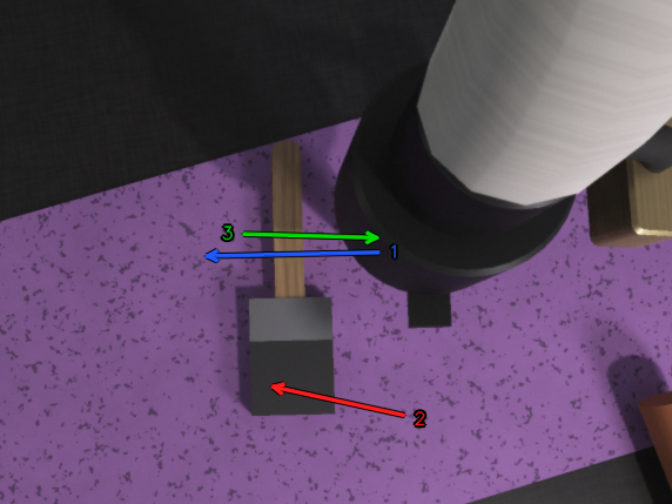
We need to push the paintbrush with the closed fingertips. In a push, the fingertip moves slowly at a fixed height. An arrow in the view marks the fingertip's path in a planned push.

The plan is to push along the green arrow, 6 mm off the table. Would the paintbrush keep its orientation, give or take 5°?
No
